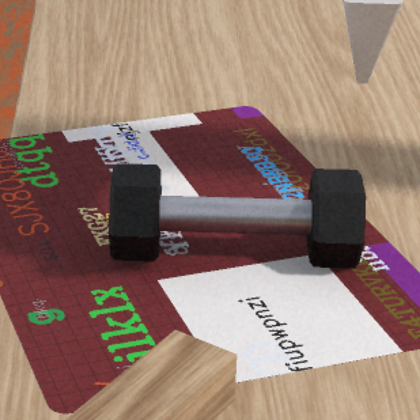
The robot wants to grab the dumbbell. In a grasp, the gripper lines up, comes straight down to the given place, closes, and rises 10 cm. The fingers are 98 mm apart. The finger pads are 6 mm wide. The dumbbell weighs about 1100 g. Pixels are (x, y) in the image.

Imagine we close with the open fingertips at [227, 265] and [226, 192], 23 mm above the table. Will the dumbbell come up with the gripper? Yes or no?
Yes
